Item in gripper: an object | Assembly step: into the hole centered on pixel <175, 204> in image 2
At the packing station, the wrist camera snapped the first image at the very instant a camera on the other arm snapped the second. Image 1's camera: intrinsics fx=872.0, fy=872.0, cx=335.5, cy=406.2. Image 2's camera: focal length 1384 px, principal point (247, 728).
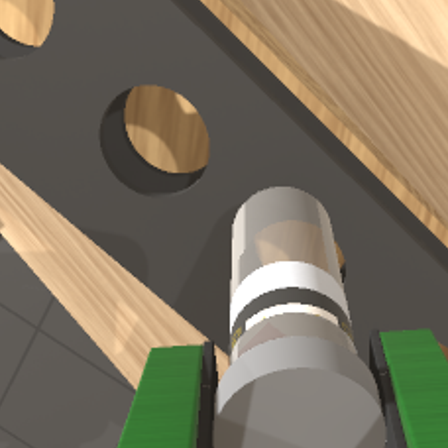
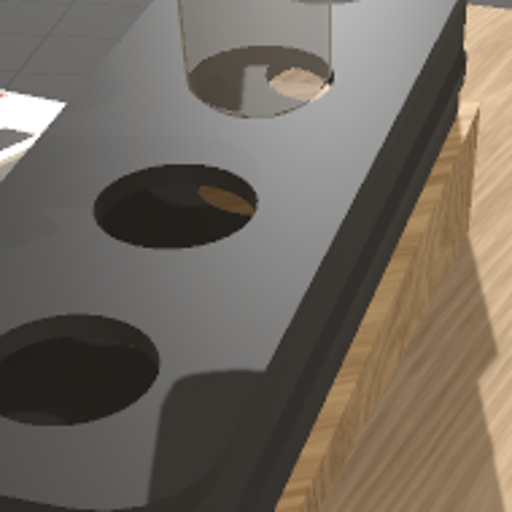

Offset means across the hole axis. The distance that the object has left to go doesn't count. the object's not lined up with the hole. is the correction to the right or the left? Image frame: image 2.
to the left
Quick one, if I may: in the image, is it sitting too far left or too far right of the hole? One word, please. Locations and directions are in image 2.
right
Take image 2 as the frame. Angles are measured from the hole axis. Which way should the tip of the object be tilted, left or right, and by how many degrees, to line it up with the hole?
Left, 1.8 degrees
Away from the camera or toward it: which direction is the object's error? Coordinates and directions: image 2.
Away from the camera.
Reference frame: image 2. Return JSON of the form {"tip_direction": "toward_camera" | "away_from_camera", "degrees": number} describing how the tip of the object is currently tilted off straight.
{"tip_direction": "away_from_camera", "degrees": 9.6}
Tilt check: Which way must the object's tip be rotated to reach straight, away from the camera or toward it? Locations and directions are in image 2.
The tip must be rotated 9.6° toward the camera.
